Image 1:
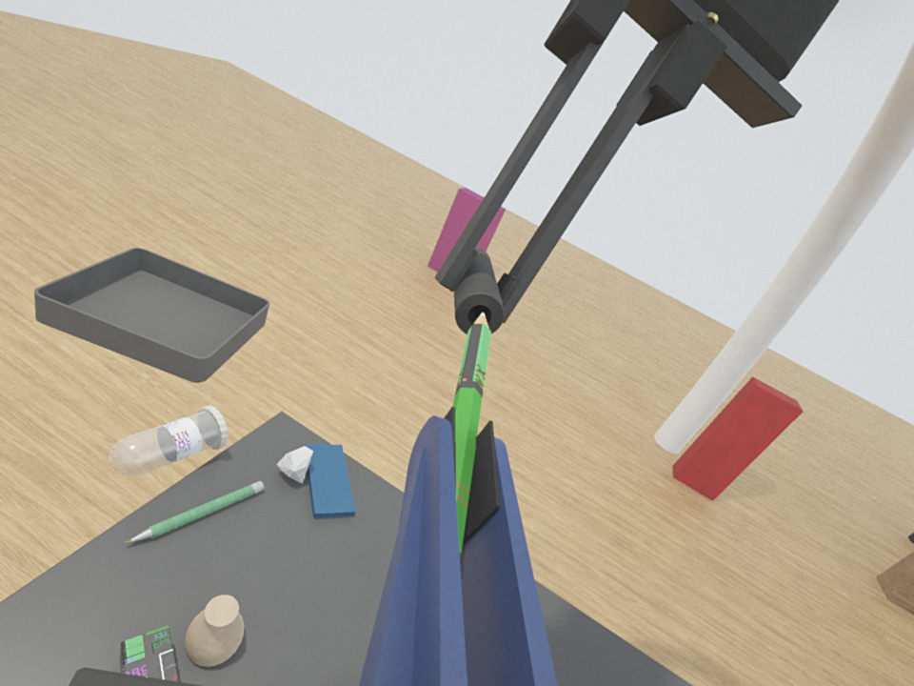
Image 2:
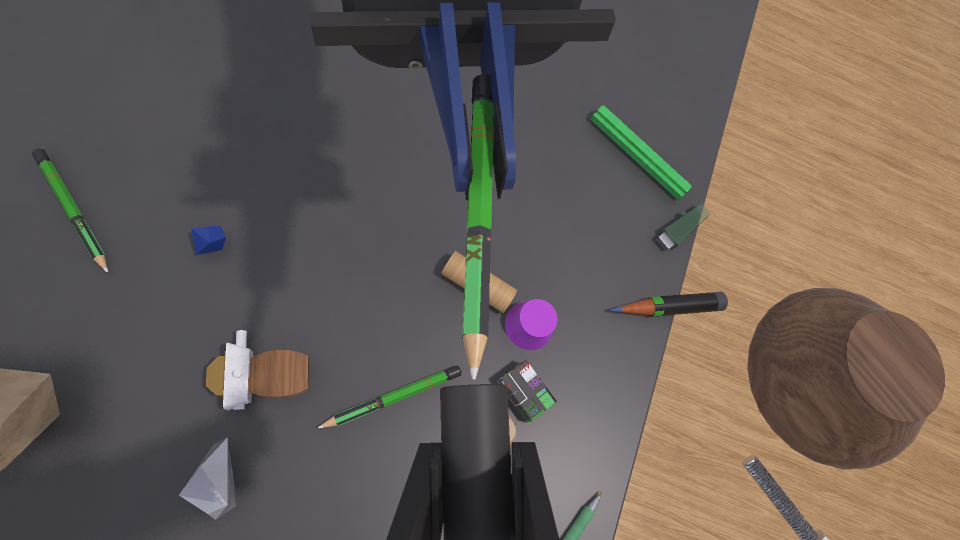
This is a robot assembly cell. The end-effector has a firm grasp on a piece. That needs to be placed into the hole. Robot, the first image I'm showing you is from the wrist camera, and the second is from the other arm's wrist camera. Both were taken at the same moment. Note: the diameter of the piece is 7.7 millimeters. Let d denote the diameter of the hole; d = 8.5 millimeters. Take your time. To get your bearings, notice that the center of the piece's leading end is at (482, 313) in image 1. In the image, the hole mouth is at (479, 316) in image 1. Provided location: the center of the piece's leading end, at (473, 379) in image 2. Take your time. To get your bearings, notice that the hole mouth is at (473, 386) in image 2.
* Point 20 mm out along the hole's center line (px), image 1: (484, 343)
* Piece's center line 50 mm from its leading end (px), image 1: (465, 414)
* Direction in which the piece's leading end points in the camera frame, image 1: [0.14, -0.58, 0.80]
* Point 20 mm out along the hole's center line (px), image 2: (470, 310)
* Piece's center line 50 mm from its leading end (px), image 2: (479, 211)
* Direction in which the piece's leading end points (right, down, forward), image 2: [-0.03, 0.91, -0.42]
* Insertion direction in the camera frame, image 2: [0.04, 0.97, -0.25]
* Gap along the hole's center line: 1.6 mm
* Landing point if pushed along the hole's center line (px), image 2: (473, 386)
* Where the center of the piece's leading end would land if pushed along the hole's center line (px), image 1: (482, 311)
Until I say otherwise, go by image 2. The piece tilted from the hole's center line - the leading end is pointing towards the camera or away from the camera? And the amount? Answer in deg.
Towards, 10°
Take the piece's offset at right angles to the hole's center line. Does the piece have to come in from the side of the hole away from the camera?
No
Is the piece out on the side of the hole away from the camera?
No
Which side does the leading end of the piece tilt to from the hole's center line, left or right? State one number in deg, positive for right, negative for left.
-4
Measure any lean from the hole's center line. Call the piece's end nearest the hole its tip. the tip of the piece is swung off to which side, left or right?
left
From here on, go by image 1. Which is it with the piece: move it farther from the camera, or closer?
Move it farther from the camera, 1.4 mm.
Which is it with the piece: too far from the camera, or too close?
Too close to the camera, 1.4 mm.
